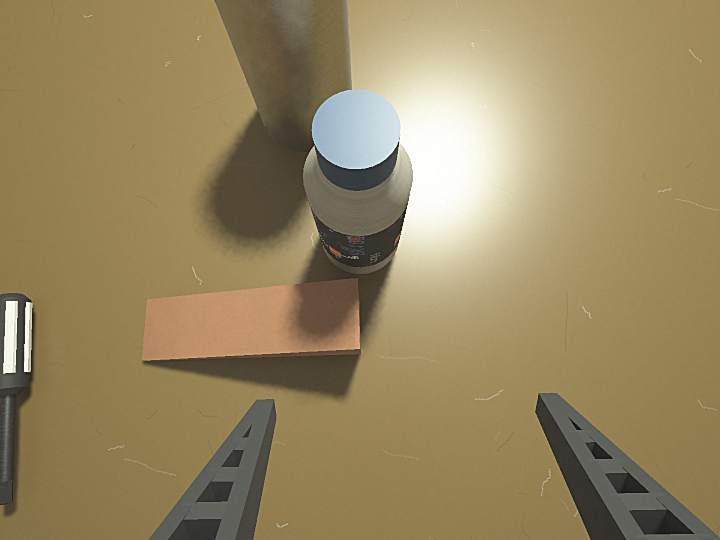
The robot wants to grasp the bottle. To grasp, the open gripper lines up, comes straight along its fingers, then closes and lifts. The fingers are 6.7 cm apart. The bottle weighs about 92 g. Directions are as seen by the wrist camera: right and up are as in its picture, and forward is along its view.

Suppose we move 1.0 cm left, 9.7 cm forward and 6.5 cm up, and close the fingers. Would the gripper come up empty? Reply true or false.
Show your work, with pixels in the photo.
Open fingertips: (292, 208) and (434, 204)
Their height above the table: 3.6 cm
Way in: clear.
The fingers overlap it by 4.1 cm from their tips.
Width at the pads: 4.1 cm
Once gripped, the pads press on it head-on.
Weight: about 92 g
Center of mass: (359, 202)
The pads can hold that.
Answer: false

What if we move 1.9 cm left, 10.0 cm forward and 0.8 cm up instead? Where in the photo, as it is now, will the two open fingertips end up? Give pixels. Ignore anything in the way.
(274, 327) and (414, 324)

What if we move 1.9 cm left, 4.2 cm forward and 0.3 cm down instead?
(243, 380) and (434, 376)

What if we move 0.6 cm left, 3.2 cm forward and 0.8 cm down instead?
(276, 401) and (480, 397)
